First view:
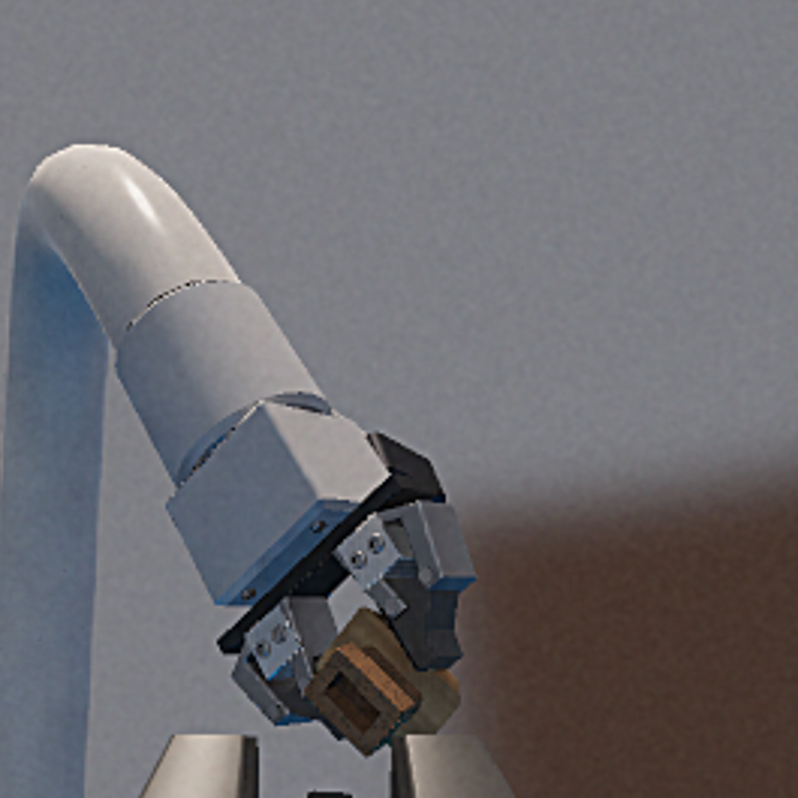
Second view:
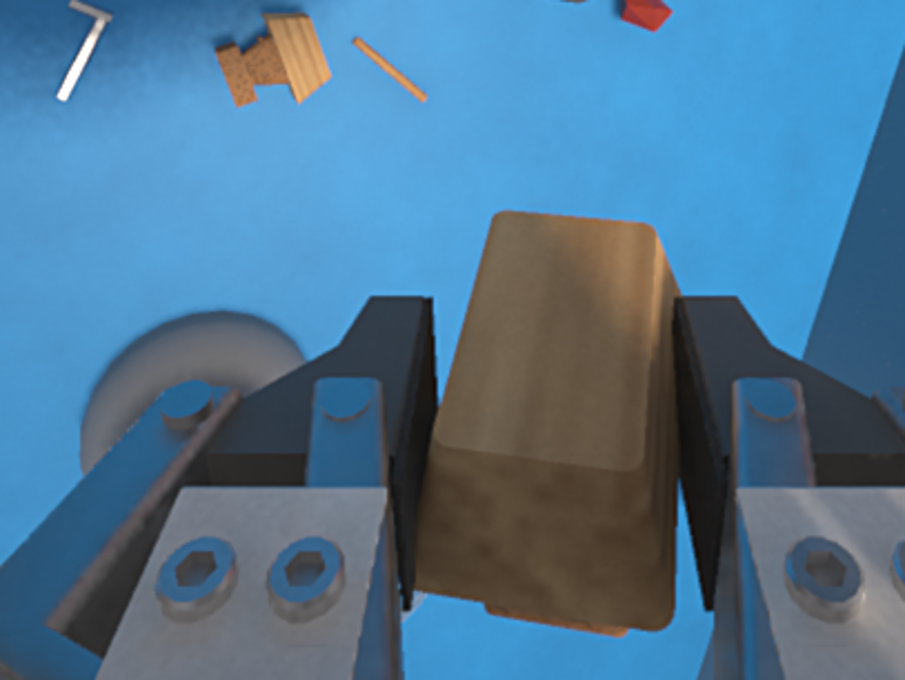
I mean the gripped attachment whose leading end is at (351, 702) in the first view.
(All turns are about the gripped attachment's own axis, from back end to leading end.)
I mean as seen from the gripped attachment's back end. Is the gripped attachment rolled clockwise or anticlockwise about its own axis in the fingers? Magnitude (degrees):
10° clockwise
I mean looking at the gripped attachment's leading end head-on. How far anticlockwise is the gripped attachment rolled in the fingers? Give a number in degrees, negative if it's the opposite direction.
10
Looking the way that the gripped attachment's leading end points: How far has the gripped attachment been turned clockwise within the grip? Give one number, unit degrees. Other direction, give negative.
10
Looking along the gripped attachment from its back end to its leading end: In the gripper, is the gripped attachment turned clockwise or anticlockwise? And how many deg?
10° clockwise
